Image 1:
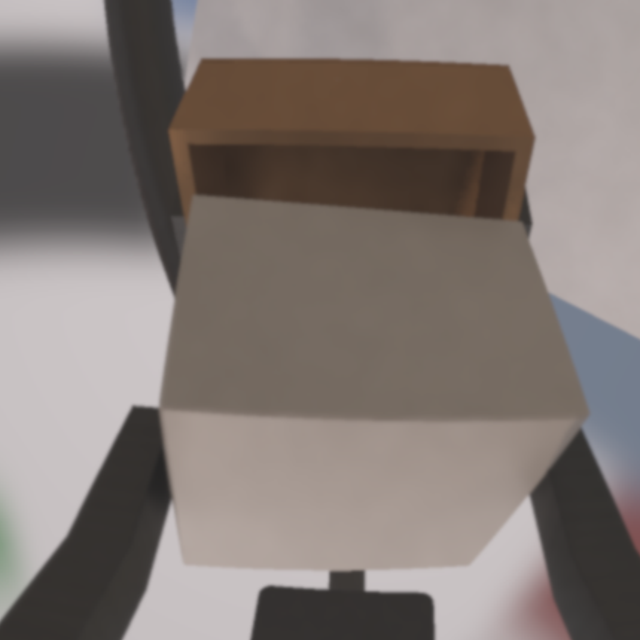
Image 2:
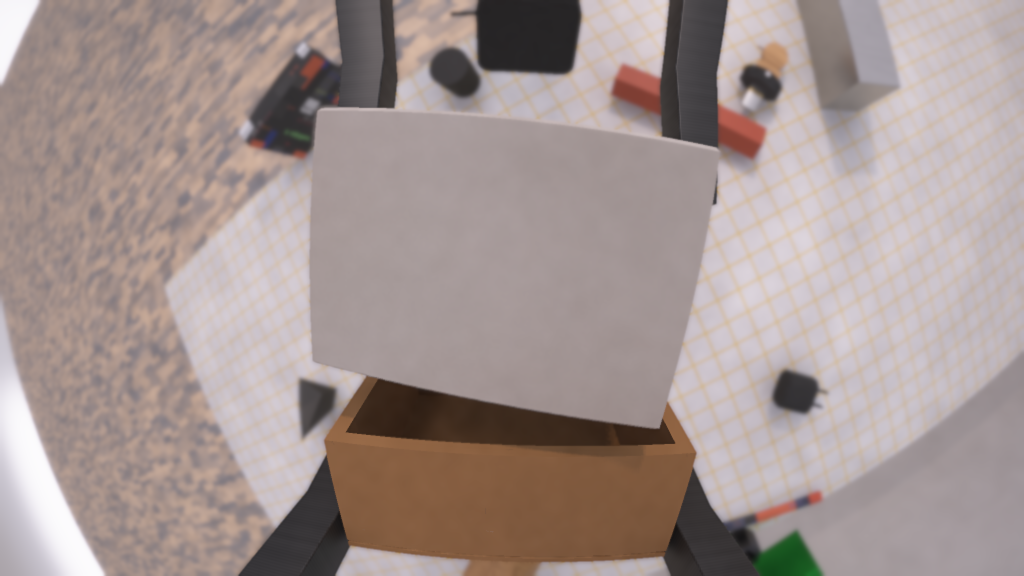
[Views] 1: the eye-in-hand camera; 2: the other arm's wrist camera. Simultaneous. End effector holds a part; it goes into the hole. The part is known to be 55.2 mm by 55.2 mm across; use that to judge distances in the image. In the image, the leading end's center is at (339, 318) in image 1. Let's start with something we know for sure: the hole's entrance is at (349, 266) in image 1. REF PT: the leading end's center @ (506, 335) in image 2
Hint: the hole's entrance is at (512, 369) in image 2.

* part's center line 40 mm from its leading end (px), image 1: (353, 512)
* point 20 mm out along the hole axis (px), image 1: (347, 345)
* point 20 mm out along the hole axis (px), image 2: (515, 281)
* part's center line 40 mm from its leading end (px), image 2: (530, 133)
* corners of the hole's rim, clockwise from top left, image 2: (414, 321), (614, 327), (675, 443), (345, 432)
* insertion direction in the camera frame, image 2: [-0.03, 0.96, 0.27]
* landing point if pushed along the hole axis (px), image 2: (504, 378)
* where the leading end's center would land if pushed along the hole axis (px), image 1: (341, 281)

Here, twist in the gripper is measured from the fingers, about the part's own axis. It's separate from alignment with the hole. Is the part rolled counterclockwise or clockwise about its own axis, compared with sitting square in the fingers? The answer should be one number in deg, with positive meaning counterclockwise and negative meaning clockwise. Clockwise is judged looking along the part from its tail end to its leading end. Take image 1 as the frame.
-8

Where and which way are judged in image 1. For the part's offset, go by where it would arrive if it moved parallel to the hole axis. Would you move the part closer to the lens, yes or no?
Yes

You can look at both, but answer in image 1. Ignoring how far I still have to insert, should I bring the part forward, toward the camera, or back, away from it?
I should bring it forward.

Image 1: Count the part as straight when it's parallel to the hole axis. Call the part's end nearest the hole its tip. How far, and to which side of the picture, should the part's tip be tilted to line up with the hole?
5° to the right

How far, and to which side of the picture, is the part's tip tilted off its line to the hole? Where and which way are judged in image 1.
5° to the left

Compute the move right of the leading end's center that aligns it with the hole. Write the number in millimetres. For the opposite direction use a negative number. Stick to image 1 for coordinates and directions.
2

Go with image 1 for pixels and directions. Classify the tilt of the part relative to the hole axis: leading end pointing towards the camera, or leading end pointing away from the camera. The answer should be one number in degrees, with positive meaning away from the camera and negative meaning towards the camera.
0

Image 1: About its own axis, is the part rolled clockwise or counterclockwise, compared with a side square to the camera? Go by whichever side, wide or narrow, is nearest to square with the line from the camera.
clockwise

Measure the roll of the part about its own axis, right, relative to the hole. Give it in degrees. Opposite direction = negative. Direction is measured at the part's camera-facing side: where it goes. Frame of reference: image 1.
8

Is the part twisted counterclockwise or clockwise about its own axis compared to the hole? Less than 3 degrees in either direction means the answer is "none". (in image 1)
clockwise

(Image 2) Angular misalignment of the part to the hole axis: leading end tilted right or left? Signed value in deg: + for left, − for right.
5

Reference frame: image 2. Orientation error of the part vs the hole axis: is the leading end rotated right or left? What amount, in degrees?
left, 5 degrees
